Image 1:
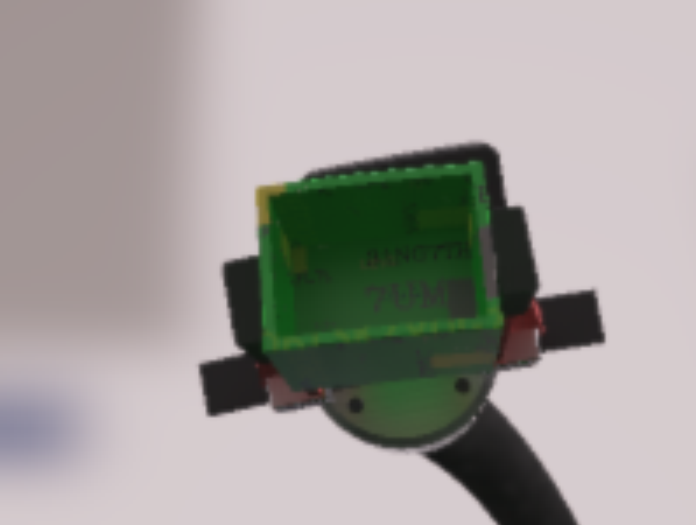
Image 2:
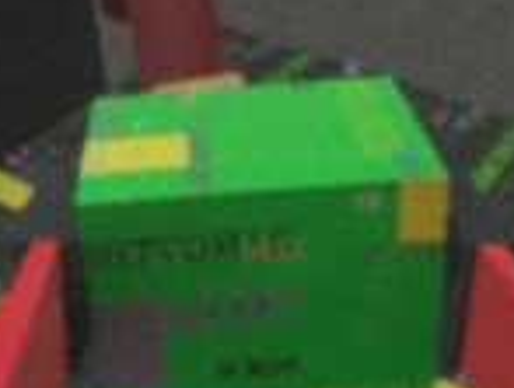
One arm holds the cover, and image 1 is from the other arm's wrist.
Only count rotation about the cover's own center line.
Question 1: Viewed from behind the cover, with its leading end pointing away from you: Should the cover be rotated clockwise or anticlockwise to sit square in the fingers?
clockwise
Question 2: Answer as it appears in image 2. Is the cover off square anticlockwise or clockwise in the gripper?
anticlockwise
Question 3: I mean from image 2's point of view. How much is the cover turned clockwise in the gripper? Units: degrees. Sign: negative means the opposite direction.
-5
